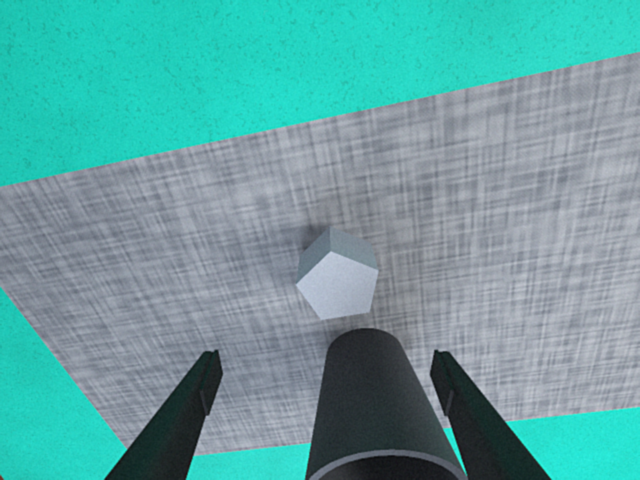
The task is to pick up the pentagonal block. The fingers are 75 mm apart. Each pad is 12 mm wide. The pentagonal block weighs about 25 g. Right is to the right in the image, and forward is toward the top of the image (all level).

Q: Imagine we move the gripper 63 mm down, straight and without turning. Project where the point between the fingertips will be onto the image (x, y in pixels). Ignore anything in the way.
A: (325, 268)

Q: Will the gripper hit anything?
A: No.

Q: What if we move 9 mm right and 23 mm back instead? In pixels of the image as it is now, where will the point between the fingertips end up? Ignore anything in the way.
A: (349, 404)

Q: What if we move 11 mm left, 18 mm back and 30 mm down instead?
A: (301, 337)

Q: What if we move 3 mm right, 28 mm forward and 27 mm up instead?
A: (341, 366)

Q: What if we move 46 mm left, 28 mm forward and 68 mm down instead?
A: (234, 214)

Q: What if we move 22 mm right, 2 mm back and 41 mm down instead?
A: (371, 296)

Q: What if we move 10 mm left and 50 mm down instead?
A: (304, 281)

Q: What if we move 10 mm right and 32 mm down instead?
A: (347, 305)

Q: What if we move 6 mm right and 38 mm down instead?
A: (338, 297)
